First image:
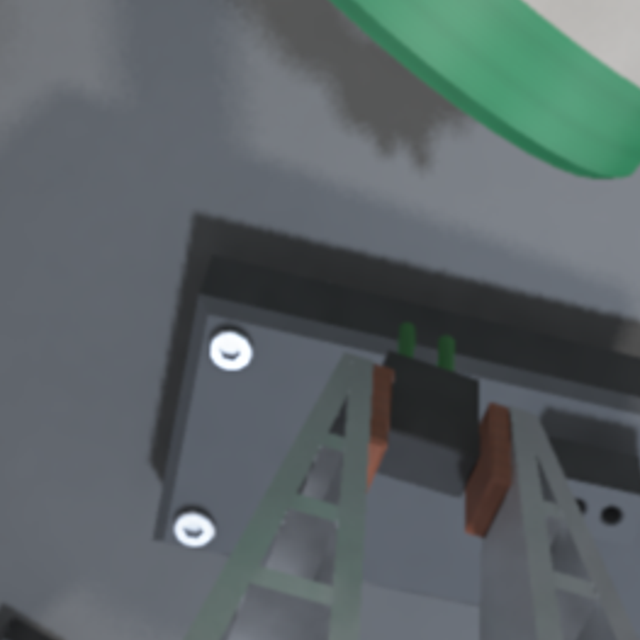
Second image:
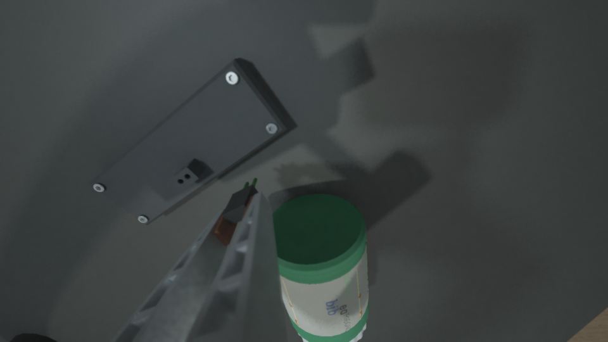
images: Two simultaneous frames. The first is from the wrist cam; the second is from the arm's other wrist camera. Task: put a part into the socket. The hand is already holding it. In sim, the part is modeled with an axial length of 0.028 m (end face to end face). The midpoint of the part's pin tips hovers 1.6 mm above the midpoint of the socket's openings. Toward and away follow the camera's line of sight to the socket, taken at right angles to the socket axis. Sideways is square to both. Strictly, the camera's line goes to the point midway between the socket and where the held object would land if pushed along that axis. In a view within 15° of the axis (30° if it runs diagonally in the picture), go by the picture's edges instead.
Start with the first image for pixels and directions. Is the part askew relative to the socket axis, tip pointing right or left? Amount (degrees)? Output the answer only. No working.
1° right

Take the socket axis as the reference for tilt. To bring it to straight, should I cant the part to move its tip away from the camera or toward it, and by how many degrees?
Tip away from the camera, 3°

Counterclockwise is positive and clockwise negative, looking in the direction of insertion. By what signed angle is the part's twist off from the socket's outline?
-6°

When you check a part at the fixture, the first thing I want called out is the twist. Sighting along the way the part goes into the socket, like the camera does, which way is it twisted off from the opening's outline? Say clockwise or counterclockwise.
clockwise

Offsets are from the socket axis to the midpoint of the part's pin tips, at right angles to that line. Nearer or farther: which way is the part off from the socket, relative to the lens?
Nearer

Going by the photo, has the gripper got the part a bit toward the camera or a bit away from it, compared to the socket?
A bit toward the camera, 28.8 mm.

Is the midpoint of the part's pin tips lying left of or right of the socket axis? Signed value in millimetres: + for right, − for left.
-19.6

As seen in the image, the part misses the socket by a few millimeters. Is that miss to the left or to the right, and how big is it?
To the left, 19.6 mm

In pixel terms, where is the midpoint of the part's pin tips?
(426, 335)

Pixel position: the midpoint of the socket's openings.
(593, 511)

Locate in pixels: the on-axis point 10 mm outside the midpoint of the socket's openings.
(600, 553)

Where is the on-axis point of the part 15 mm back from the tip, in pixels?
(424, 399)

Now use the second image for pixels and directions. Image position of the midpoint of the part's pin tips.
(251, 181)

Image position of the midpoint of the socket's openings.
(184, 179)

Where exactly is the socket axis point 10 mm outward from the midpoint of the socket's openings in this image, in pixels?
(175, 190)

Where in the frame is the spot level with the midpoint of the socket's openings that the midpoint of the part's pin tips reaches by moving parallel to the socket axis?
(251, 179)

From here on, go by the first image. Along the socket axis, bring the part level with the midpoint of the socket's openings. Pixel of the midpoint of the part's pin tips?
(426, 330)
